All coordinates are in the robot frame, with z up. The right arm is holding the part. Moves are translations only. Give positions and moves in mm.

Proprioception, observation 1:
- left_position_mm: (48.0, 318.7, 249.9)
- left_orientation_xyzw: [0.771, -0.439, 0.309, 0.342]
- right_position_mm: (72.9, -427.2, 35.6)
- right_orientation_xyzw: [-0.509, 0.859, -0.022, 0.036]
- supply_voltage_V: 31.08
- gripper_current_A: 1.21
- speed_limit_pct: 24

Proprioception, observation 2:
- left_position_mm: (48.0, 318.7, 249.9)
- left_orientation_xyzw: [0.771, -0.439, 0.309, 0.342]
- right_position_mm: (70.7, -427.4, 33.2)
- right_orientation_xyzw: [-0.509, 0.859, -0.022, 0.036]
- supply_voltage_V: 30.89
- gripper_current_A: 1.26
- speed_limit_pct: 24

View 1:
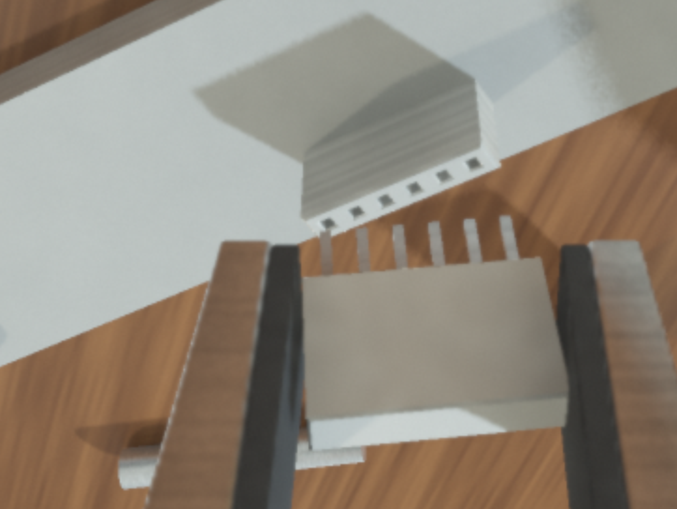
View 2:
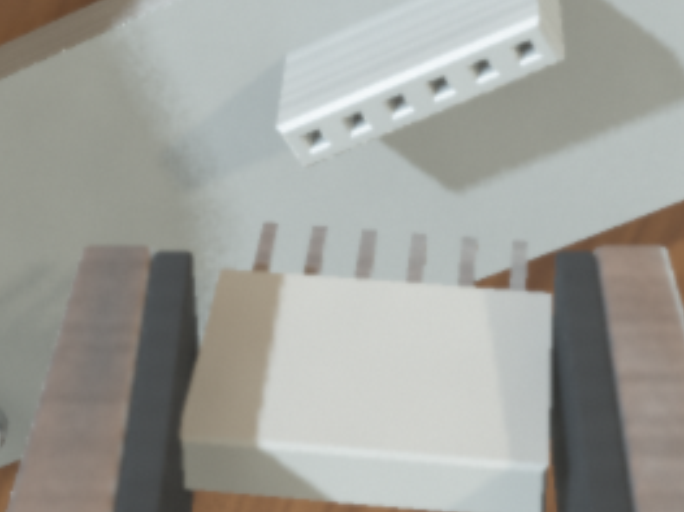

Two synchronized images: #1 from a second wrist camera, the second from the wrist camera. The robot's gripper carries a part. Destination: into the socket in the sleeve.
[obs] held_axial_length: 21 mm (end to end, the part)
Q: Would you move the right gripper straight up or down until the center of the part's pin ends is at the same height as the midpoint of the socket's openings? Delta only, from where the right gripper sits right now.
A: (0.0, 0.0, -9.0)

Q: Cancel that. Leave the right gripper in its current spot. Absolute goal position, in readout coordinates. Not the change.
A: (70.7, -427.4, 33.2)
